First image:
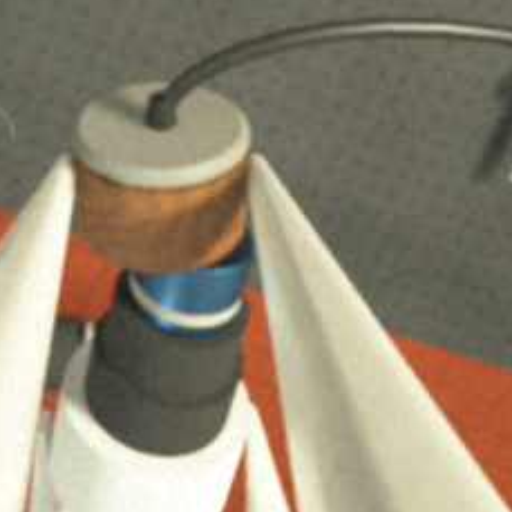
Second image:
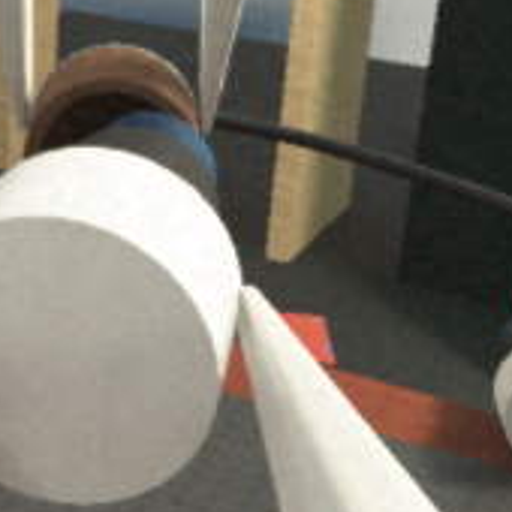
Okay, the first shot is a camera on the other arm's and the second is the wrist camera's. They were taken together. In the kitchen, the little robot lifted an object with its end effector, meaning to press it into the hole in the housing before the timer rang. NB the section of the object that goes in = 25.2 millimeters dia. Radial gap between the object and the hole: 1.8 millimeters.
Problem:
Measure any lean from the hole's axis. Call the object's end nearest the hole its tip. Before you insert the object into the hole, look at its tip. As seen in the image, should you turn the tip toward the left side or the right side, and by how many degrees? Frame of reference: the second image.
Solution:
The left side, 11 degrees
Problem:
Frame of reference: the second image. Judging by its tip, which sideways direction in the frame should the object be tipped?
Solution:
Left
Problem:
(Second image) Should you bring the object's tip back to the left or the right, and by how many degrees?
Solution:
The left, 11°
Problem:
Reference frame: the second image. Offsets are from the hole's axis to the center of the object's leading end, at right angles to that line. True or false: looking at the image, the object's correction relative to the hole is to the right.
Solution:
False
